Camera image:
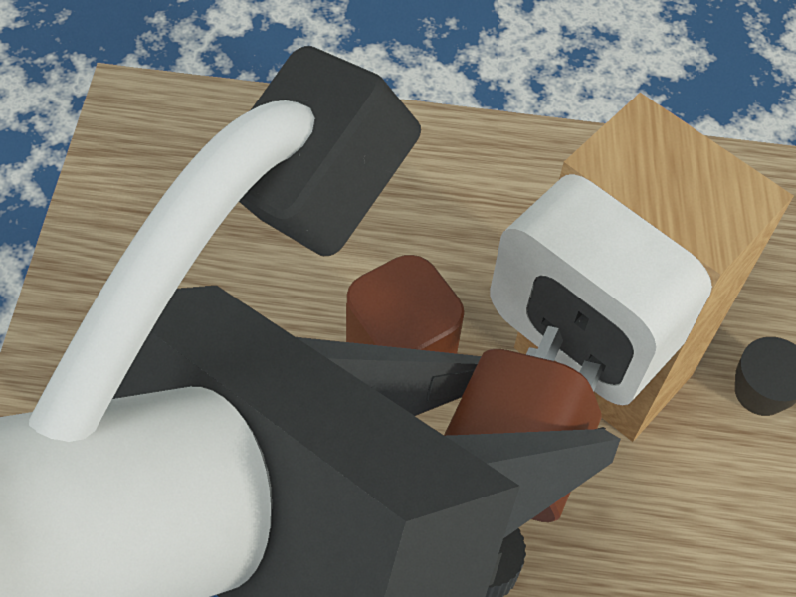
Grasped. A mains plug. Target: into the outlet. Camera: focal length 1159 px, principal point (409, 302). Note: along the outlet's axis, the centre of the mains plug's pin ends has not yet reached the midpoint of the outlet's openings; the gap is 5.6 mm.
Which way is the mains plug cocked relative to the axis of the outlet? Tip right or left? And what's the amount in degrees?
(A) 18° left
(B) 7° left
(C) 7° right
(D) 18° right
A

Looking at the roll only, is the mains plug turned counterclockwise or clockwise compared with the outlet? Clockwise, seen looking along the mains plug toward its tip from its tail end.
counterclockwise

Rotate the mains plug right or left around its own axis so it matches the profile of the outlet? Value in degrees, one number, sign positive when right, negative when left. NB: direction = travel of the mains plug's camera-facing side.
21

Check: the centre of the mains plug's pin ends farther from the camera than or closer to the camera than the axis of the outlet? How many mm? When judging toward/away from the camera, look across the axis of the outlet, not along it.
5.2 mm farther

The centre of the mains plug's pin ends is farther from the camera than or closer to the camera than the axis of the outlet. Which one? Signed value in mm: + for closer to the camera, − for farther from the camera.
-5.2

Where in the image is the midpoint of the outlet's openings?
(577, 331)

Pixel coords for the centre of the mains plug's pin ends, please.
(560, 343)

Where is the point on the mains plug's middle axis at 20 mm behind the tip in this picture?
(539, 390)

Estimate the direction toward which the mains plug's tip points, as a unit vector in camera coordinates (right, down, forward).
[0.42, -0.80, 0.42]

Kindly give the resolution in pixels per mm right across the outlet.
2.8

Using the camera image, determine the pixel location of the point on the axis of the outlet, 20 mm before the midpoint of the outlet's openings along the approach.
(542, 367)

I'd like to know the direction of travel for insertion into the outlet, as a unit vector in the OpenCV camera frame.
[0.67, -0.62, 0.41]

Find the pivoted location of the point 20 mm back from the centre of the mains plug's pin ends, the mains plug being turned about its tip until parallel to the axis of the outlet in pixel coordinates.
(525, 379)

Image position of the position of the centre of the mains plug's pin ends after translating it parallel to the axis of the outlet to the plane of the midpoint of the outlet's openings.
(570, 334)

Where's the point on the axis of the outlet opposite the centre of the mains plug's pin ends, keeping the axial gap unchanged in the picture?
(568, 341)

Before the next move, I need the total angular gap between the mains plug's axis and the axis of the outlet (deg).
18
